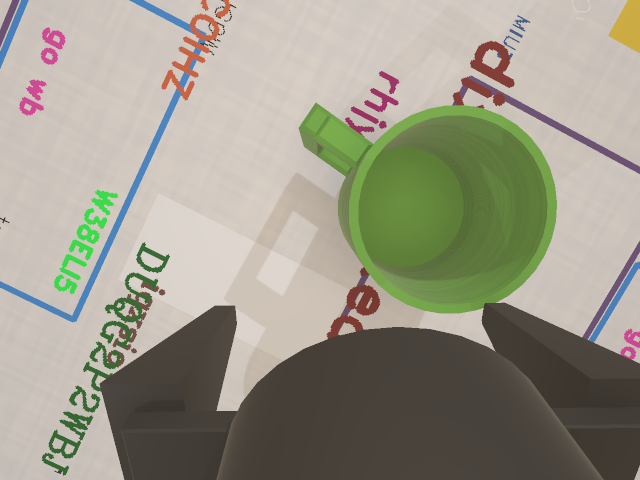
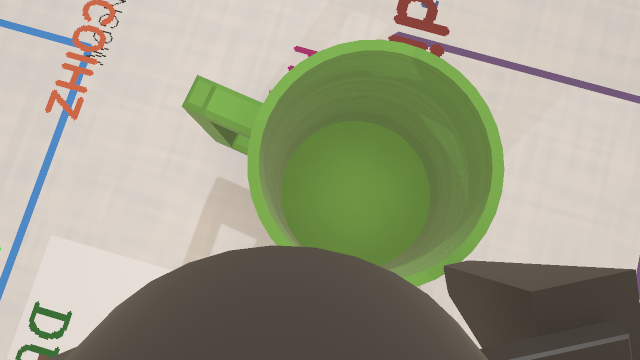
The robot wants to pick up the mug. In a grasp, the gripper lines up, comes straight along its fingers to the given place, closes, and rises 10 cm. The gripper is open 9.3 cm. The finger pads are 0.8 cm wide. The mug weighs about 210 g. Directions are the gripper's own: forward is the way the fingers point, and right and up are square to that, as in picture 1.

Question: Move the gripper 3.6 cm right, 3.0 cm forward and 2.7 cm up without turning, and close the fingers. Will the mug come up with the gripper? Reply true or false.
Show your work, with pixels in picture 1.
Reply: Open fingertips: (329, 220) and (548, 218)
Their height above the table: 6.6 cm
Way in: clear.
The fingers overlap it by 2.3 cm from their tips.
Width at the pads: 7.5 cm
Once gripped, the pads press on it head-on.
Weight: about 210 g
Center of mass: (408, 202)
The pads can hold that.
Answer: true

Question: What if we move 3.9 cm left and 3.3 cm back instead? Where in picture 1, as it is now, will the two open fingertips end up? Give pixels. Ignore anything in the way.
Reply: (84, 374) and (396, 371)

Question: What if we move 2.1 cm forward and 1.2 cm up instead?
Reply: (243, 262) and (467, 260)

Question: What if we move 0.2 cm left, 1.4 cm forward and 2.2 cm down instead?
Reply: (241, 341) and (457, 339)

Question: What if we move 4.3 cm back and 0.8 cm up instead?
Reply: (201, 376) and (551, 373)
